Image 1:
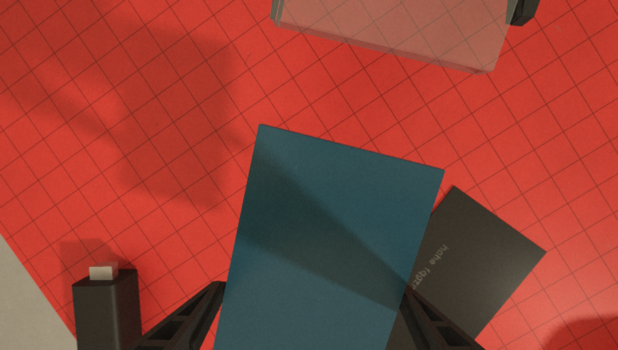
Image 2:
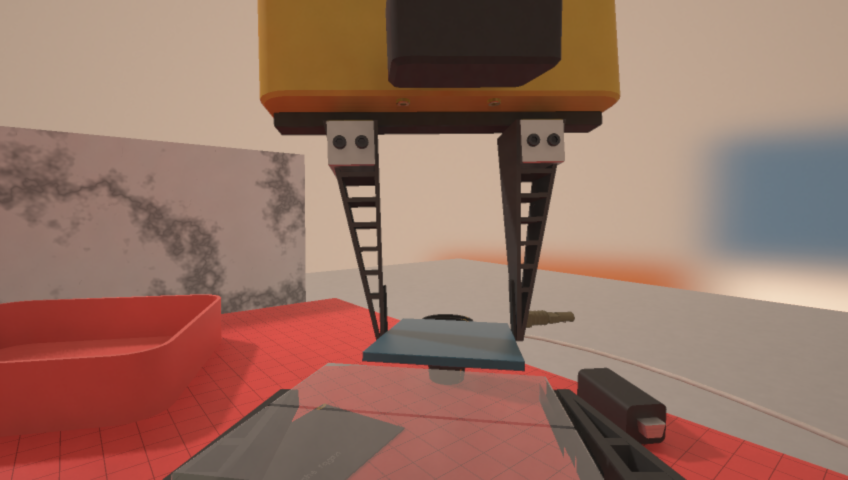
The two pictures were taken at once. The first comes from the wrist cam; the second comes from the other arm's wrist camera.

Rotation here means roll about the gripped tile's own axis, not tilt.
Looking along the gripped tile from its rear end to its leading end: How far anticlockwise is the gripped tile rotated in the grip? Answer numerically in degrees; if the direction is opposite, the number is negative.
+4
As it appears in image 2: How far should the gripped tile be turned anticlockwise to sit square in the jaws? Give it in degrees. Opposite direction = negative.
+4
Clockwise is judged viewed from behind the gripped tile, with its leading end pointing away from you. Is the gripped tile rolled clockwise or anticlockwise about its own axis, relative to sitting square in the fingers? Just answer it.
anticlockwise
